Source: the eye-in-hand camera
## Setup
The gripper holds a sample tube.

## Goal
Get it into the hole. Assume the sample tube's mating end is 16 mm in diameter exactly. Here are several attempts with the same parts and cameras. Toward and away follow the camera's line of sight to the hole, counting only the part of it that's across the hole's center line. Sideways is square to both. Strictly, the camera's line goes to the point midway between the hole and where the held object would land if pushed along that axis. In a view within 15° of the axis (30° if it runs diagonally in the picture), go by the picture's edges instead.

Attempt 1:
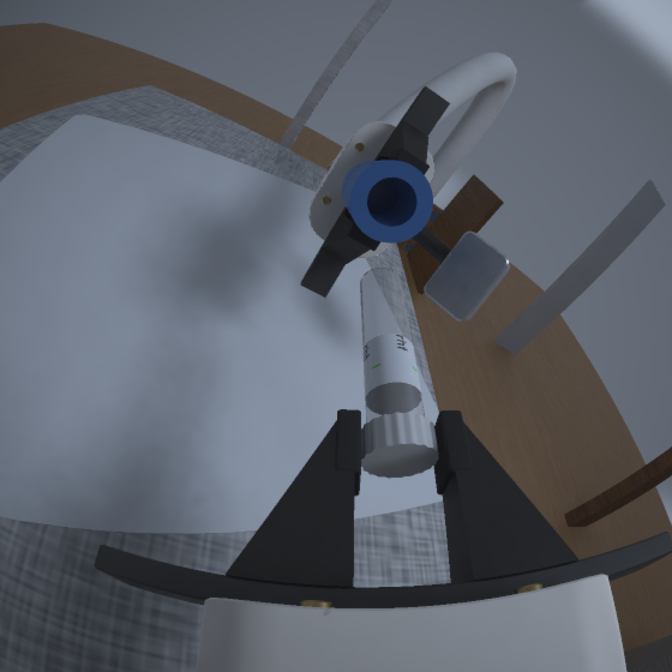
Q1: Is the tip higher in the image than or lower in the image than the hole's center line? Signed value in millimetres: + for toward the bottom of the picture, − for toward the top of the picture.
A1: 31.4

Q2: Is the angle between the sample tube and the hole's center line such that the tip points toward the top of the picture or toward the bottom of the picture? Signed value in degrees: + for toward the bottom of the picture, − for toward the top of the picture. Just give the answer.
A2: -17

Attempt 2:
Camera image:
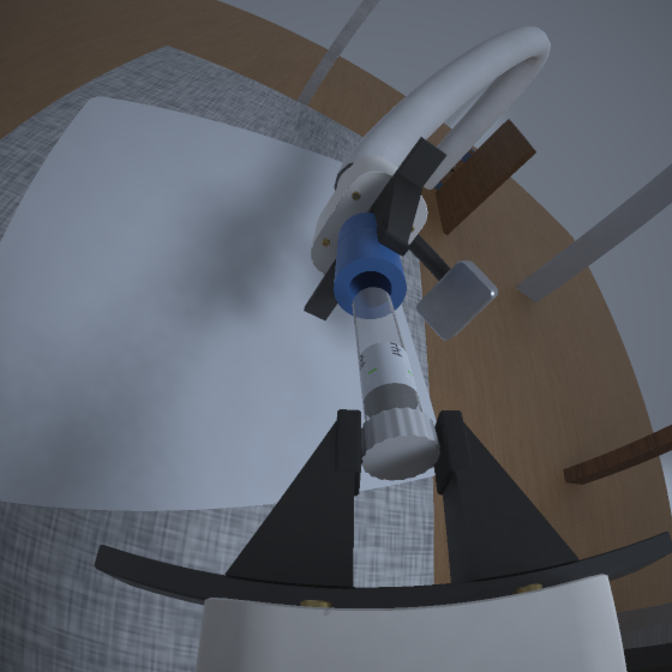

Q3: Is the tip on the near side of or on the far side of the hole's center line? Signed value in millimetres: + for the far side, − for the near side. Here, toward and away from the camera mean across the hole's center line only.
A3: -2.0

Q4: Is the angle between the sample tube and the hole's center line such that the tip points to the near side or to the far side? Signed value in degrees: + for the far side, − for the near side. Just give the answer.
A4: 3

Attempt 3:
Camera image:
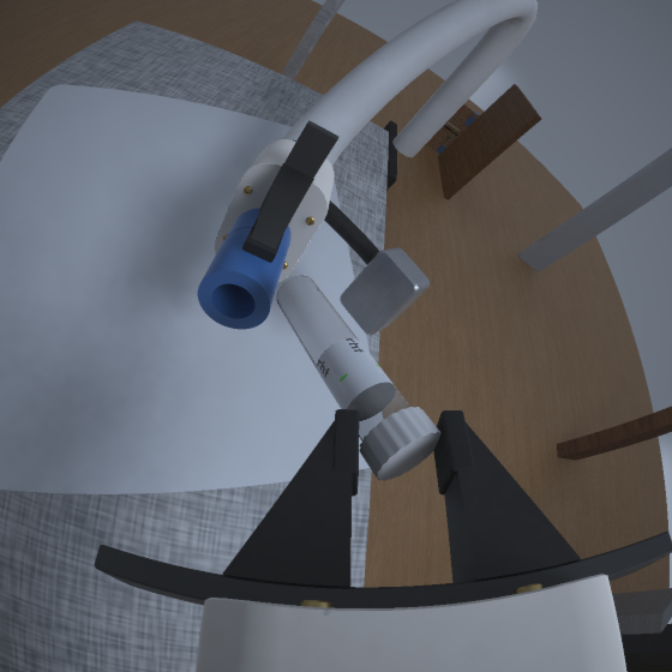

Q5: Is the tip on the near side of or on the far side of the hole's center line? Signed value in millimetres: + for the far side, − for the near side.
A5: -20.4

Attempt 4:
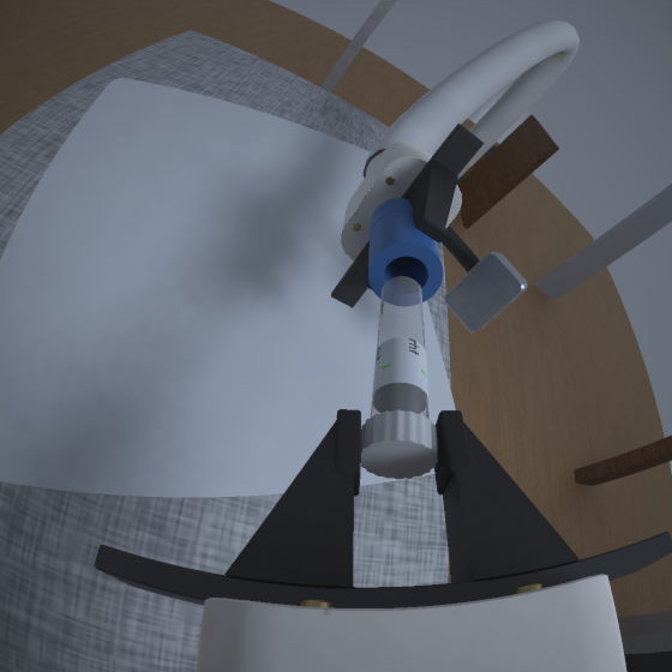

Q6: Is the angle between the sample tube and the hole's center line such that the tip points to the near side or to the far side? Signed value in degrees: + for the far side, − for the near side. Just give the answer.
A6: 1

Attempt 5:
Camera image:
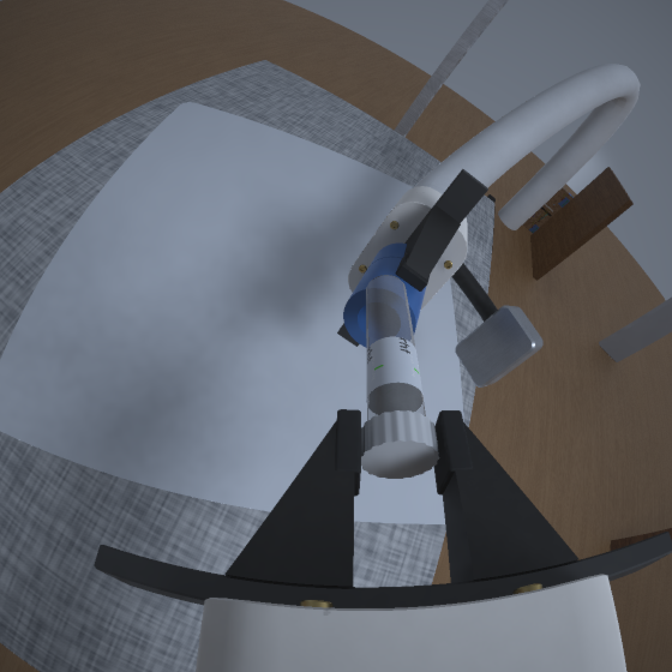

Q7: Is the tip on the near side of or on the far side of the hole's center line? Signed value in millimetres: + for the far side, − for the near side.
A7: -16.8

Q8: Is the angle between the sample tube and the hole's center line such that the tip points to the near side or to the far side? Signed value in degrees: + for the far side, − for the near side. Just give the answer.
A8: -1

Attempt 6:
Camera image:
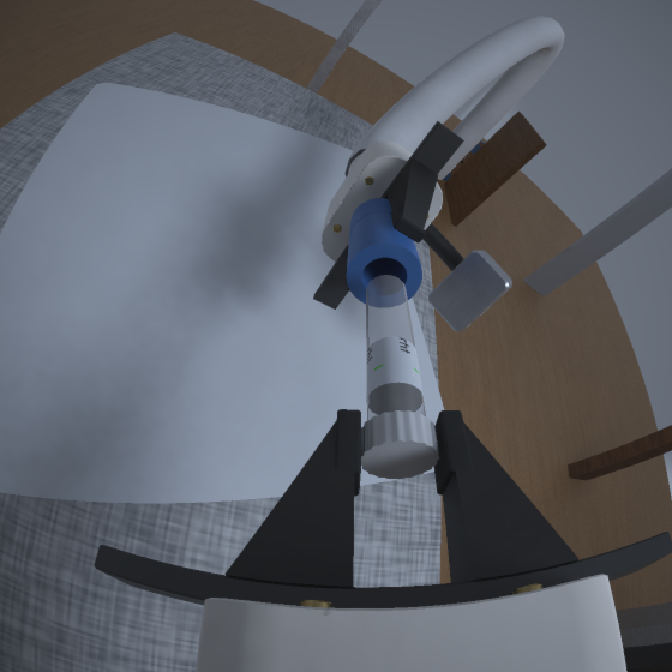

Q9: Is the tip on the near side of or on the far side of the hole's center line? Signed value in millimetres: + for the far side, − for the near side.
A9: 0.0

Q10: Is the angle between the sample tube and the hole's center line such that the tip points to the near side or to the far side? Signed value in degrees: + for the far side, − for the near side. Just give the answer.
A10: 0

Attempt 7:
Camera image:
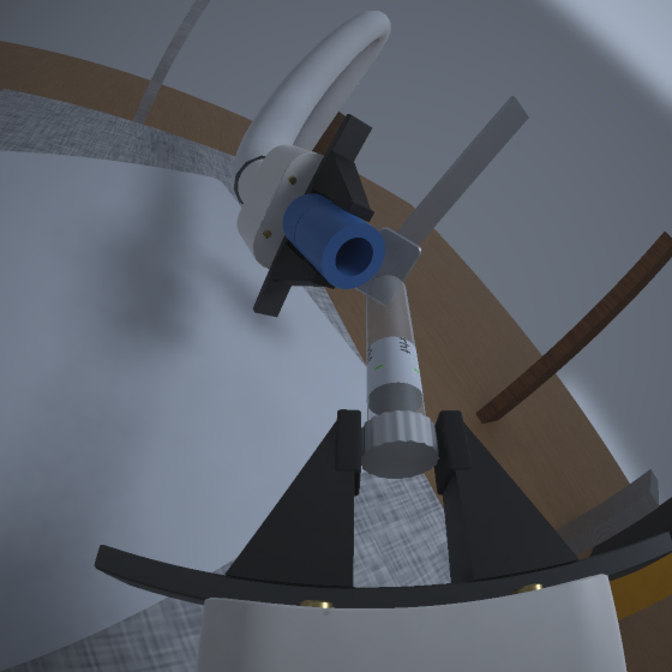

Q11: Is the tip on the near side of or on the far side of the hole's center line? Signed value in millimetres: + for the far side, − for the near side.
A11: 2.1

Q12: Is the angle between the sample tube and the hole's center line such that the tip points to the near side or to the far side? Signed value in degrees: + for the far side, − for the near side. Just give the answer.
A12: 19

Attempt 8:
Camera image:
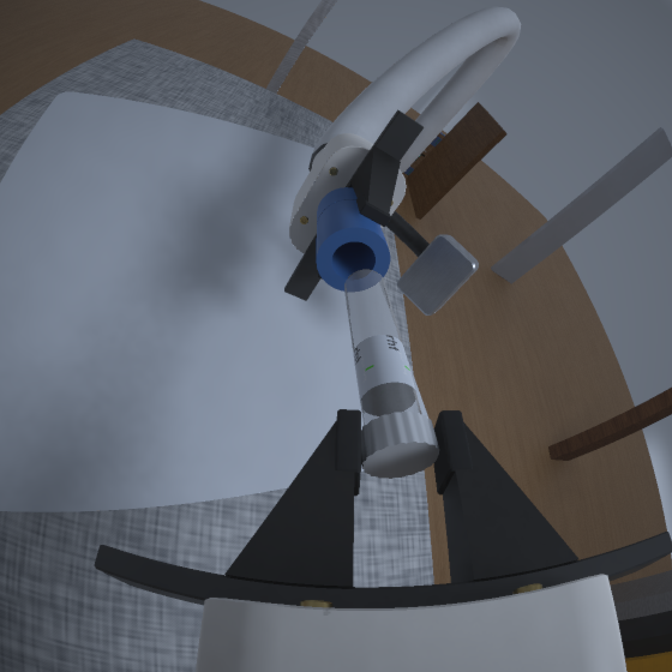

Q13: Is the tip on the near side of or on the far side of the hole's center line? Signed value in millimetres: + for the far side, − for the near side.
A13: 1.0

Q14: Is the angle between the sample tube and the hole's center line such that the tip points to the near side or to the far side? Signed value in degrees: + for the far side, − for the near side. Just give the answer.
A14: -2
